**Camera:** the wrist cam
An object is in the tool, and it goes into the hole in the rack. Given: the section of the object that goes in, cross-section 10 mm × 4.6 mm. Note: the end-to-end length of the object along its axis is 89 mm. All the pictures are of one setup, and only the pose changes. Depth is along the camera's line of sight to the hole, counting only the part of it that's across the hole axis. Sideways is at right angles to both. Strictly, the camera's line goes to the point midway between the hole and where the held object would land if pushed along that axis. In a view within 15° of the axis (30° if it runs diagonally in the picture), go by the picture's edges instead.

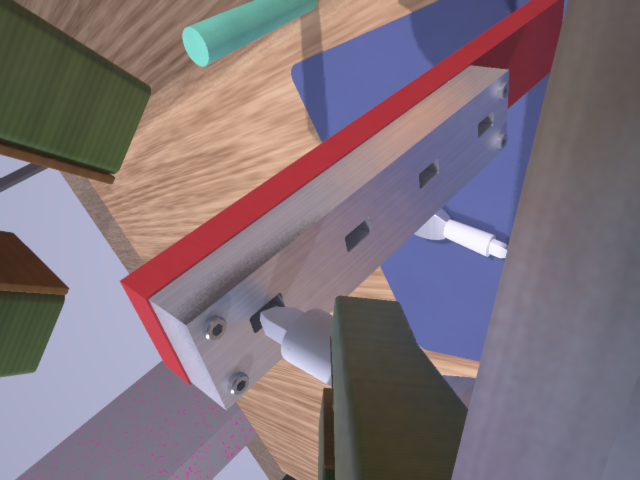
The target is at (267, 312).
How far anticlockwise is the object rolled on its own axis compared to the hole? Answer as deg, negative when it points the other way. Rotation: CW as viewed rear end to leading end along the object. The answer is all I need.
-24

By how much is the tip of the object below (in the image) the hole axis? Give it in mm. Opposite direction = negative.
0.1

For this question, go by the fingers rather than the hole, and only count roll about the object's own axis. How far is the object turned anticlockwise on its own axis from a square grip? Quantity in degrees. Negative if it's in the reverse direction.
0

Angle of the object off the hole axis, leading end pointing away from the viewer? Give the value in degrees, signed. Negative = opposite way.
-1

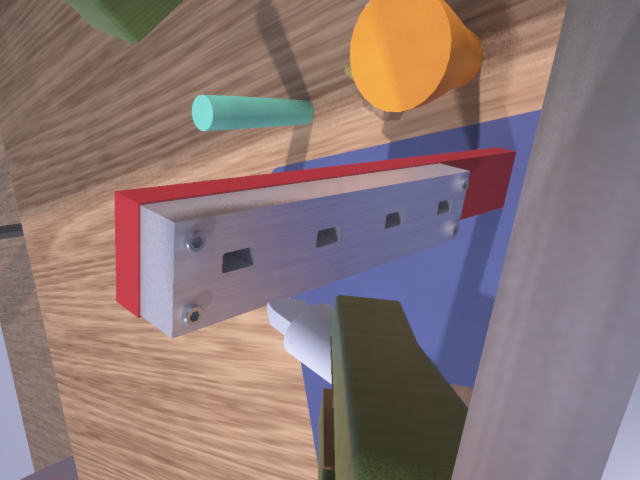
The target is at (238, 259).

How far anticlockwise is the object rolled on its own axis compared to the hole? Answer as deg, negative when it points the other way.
0

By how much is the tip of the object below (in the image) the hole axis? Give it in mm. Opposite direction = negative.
5.6

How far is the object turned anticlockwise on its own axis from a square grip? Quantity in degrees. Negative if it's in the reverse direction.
0

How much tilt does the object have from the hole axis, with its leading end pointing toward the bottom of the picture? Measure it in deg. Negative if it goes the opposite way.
-5

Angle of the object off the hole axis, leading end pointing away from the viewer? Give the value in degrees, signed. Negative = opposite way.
0

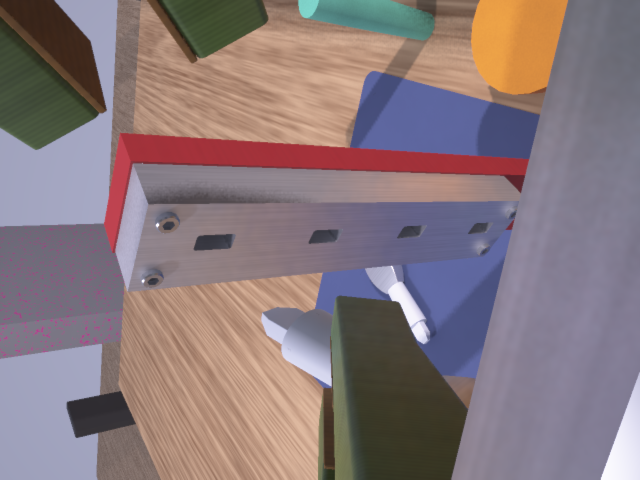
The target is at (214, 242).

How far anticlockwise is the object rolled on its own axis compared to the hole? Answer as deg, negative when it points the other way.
0

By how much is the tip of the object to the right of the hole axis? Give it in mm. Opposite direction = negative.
4.9

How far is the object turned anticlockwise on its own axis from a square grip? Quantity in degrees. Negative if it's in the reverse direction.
0

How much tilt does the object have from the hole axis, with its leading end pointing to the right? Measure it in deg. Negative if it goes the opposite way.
-25

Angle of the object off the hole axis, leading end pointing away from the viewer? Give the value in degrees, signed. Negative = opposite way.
15

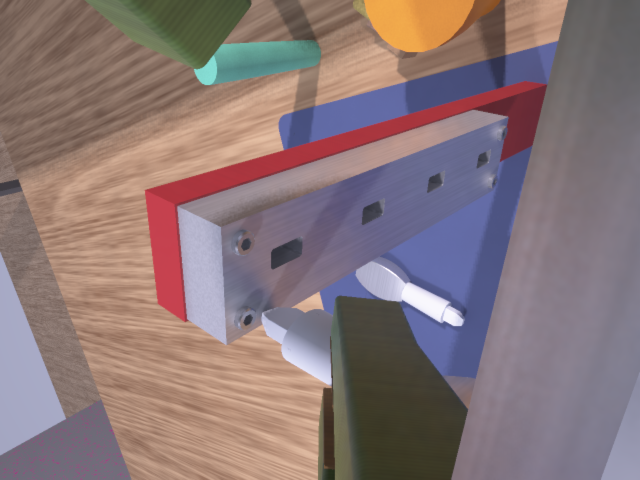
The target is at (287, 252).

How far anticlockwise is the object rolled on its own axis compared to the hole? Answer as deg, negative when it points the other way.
-8

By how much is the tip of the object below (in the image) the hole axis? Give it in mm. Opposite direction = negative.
15.7

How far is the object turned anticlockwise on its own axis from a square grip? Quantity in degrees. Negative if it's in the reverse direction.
0

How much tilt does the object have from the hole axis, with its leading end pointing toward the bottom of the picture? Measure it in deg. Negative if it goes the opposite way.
0

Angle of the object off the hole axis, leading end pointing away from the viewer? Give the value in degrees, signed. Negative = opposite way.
3
